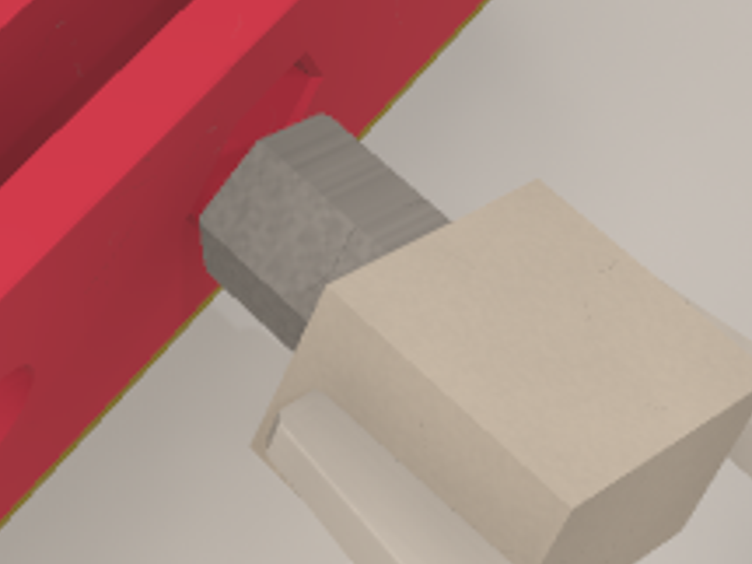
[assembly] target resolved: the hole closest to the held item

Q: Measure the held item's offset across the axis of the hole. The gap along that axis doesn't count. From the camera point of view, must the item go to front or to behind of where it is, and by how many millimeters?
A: To behind, 3.5 mm

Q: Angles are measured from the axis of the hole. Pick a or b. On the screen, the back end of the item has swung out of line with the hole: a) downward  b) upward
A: a

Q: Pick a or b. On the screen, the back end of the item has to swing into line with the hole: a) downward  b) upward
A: b

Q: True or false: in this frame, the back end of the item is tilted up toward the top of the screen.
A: False

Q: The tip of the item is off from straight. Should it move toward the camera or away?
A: toward

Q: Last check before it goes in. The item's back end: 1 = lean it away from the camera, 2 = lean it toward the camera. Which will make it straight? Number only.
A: 1

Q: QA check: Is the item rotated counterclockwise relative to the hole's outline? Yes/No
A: No

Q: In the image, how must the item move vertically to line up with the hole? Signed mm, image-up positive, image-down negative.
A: +2.9 mm

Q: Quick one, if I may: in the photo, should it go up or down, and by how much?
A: Up, 2.9 mm
